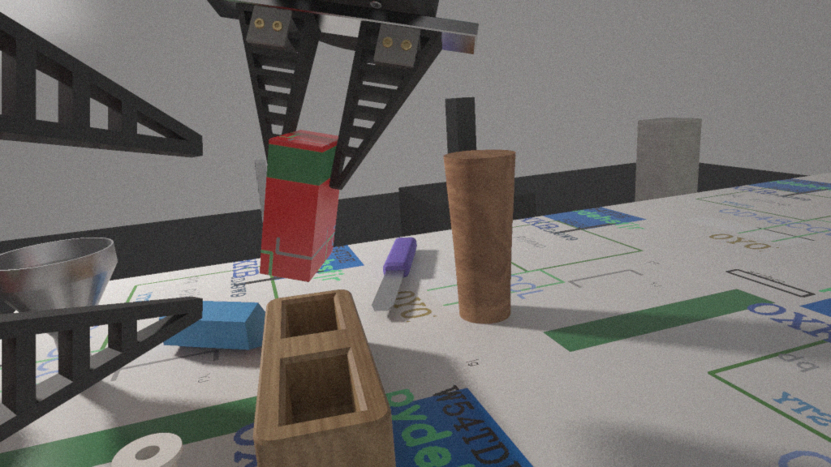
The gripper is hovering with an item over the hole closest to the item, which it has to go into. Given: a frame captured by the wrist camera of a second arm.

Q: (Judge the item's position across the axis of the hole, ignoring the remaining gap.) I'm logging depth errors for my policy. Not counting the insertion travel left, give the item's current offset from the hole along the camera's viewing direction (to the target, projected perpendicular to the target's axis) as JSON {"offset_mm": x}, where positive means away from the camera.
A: {"offset_mm": -15}
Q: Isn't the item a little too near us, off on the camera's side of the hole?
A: Yes
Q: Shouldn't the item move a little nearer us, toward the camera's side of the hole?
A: No
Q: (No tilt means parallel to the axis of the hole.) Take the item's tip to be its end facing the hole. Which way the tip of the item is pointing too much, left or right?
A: It points too much to the left.
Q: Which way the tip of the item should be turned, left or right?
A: It should be turned to the right.
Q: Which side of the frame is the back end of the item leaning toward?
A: Right
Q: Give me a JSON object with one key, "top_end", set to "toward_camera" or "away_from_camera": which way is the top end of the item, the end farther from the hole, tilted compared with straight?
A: {"top_end": "toward_camera"}
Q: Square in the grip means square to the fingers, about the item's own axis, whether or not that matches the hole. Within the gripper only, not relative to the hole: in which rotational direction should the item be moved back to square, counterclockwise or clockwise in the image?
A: Clockwise
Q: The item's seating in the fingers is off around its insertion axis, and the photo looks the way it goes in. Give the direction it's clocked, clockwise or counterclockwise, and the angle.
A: counterclockwise, 3°
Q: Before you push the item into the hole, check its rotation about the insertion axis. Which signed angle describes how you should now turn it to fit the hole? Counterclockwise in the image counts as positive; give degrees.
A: +18°
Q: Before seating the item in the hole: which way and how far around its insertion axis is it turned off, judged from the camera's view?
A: clockwise 18°
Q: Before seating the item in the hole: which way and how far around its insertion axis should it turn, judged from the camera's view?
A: counterclockwise 18°
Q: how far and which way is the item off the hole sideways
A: 3 mm left
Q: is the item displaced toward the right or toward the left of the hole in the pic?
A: toward the left
